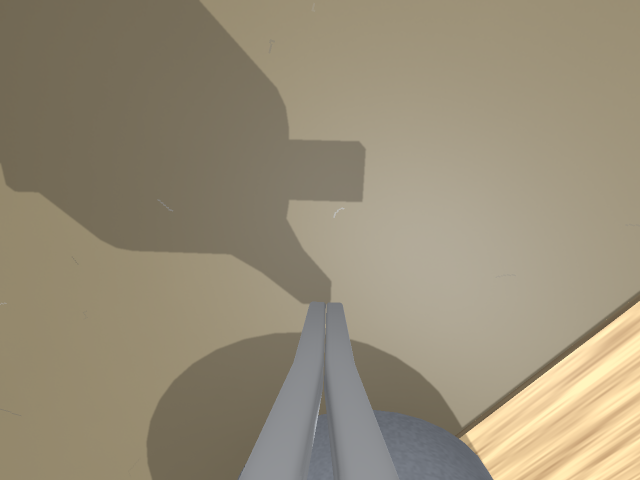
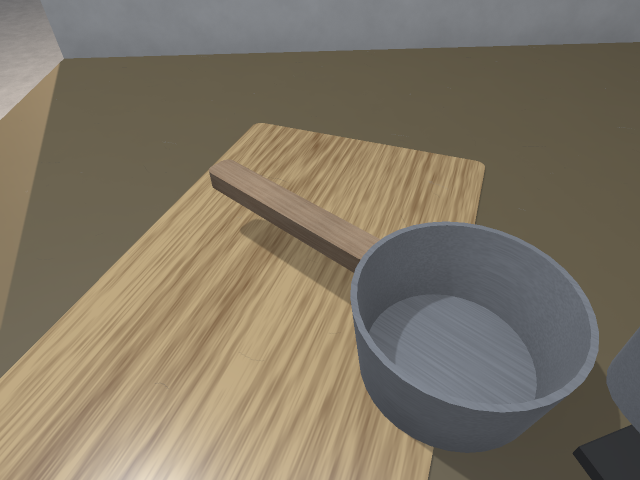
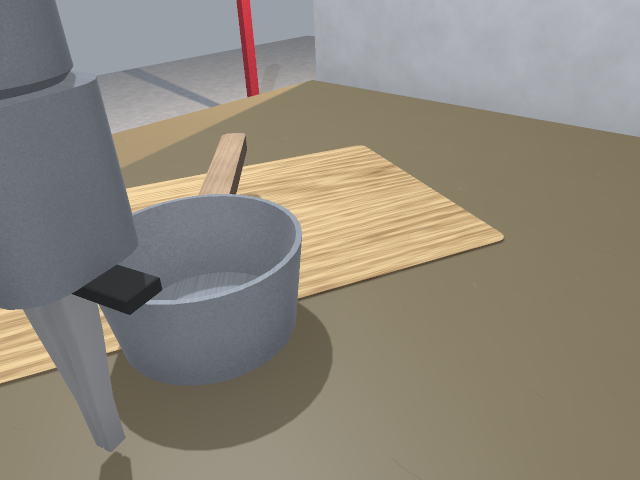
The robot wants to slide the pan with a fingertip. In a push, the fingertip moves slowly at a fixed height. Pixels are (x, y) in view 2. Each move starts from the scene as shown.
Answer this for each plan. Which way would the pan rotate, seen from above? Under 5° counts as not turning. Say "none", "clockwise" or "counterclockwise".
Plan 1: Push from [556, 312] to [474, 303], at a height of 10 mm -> counterclockwise
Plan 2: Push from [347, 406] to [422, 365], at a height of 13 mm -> counterclockwise
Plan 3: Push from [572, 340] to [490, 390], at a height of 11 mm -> clockwise
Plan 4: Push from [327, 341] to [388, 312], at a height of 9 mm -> clockwise
